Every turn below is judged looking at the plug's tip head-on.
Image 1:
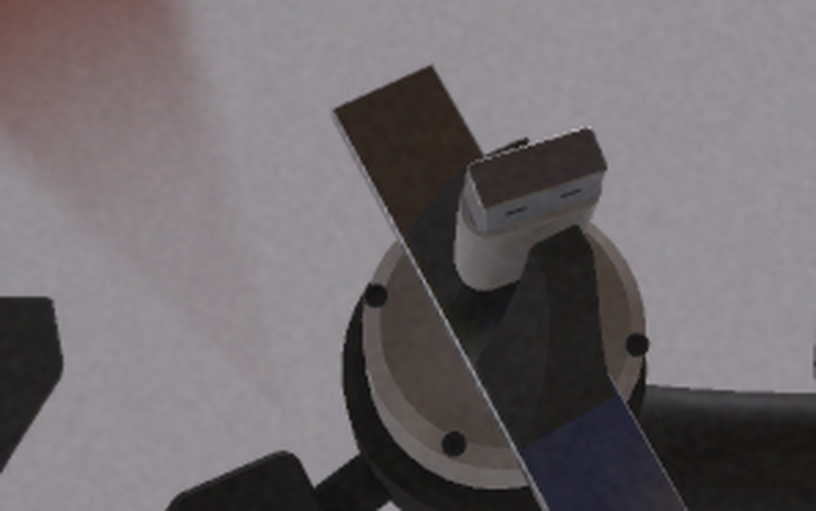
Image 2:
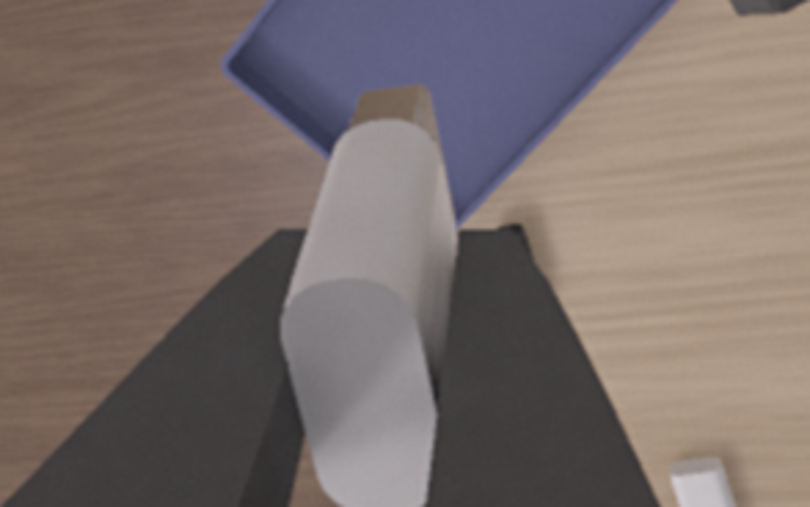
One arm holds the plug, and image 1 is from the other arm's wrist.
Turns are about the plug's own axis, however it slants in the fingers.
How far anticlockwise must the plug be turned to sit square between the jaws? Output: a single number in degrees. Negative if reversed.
9

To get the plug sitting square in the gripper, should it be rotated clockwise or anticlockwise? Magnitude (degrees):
9° anticlockwise
